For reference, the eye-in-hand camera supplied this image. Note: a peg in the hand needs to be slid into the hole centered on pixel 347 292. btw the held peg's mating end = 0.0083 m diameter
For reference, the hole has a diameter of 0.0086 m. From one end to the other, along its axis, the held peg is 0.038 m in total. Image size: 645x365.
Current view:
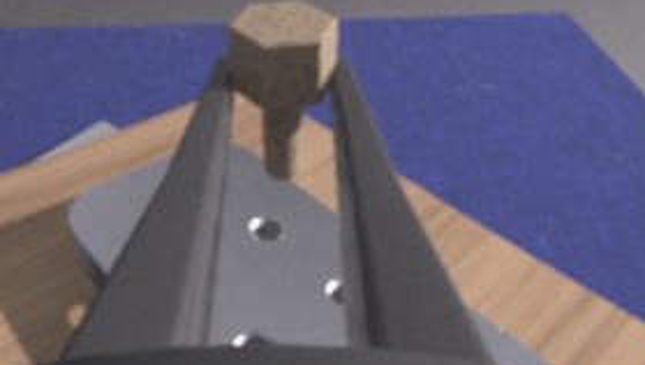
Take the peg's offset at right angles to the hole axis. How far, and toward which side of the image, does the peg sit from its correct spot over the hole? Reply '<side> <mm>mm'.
left 16.8mm
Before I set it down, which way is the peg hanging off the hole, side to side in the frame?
Left
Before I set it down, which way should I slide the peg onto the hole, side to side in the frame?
Right
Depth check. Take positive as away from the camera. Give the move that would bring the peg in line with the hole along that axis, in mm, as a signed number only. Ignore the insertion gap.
+2.2
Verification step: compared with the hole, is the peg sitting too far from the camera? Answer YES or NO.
NO
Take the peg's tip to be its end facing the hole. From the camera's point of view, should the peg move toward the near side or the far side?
Toward the far side.
